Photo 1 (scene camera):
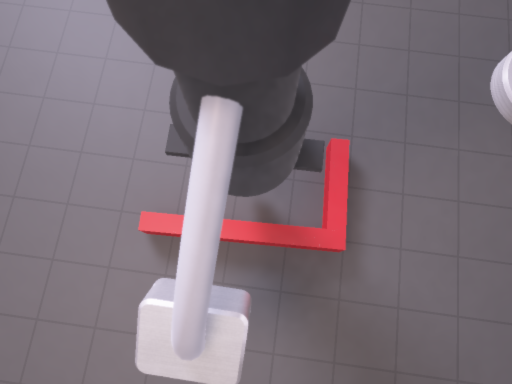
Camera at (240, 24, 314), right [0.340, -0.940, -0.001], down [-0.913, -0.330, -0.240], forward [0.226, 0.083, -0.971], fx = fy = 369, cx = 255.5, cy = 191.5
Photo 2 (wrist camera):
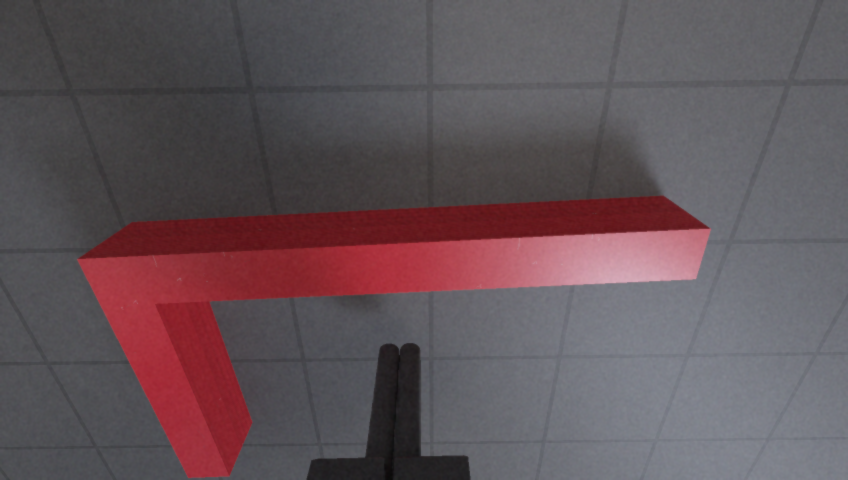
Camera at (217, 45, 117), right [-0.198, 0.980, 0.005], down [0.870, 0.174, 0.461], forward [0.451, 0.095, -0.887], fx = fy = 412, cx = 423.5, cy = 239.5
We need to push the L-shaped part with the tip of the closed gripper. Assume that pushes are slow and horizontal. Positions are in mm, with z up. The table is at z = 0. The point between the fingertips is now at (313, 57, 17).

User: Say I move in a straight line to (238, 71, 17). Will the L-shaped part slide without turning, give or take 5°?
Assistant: No
